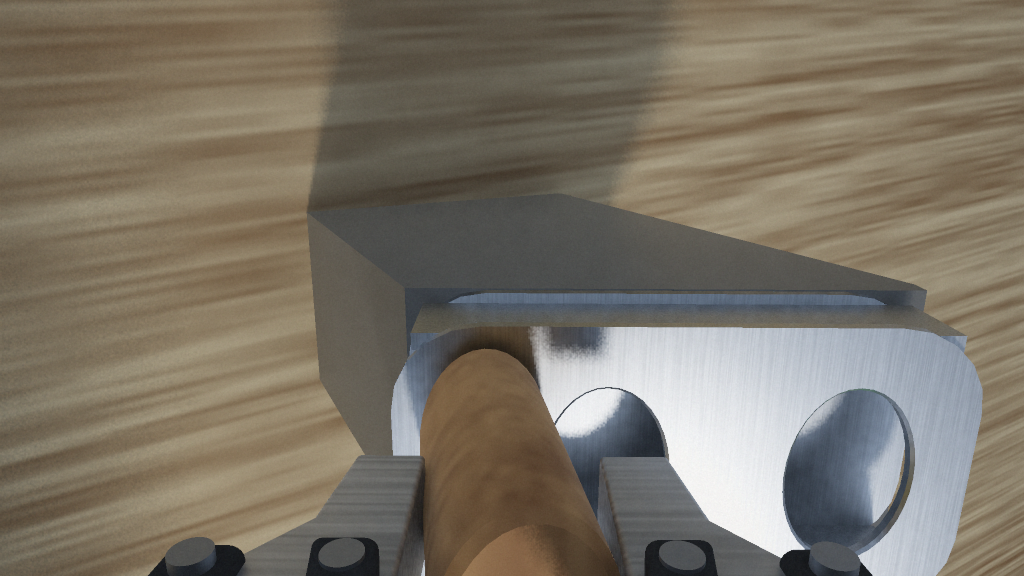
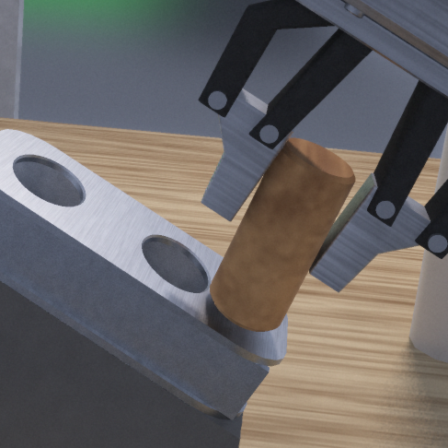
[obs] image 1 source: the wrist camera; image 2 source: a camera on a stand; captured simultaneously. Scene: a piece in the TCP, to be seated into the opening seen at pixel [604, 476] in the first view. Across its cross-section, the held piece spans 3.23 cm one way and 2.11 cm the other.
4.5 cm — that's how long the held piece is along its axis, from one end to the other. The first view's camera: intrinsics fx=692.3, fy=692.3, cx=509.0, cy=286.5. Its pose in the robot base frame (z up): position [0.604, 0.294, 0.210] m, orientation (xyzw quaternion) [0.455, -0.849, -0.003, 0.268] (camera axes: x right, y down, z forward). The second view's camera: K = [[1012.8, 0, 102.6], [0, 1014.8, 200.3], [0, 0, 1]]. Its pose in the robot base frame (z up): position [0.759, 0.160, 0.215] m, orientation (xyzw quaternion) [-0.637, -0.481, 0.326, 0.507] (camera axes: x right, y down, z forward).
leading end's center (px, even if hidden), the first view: [484, 437]
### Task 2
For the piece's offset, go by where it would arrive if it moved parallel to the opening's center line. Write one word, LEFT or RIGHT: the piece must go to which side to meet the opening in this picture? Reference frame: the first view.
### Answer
RIGHT
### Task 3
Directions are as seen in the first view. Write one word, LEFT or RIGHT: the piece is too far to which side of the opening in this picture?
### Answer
LEFT
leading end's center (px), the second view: [244, 306]
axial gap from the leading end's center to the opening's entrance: 3.3 mm
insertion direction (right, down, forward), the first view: [0.01, -0.28, 0.96]
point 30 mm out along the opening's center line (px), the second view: [236, 175]
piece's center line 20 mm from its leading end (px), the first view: [499, 508]
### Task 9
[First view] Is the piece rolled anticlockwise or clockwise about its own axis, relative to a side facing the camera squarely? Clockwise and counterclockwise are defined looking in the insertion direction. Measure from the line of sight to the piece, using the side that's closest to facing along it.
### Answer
clockwise
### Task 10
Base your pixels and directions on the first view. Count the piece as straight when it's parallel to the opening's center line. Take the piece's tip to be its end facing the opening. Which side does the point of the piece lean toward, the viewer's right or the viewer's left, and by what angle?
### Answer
The viewer's left, 9°
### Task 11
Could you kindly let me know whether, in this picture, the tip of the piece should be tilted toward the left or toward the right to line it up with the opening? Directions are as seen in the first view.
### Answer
The tip should be tilted toward the right.
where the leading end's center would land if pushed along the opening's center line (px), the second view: [237, 315]
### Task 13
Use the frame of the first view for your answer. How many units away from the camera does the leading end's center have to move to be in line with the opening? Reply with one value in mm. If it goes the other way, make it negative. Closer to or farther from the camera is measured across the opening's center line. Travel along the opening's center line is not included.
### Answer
+10.9
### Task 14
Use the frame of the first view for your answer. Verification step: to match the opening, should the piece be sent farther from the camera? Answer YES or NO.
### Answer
YES
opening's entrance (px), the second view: [176, 262]
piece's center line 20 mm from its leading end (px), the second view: [276, 241]
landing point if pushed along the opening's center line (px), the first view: [484, 428]
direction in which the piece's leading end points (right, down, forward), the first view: [-0.14, -0.28, 0.95]
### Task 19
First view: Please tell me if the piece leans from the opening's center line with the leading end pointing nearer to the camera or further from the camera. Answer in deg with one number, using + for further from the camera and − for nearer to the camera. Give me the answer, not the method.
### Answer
-1
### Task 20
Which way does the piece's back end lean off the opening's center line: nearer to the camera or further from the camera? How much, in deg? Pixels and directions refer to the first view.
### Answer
1 degree further
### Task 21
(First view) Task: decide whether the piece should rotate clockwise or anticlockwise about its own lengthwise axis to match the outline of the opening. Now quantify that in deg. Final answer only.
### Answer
0 degrees
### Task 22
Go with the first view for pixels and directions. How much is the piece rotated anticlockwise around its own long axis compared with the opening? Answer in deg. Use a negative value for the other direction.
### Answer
0
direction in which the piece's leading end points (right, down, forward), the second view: [-0.38, 0.87, 0.31]
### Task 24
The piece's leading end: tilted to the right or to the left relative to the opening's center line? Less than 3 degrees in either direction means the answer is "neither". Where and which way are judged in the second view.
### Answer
right
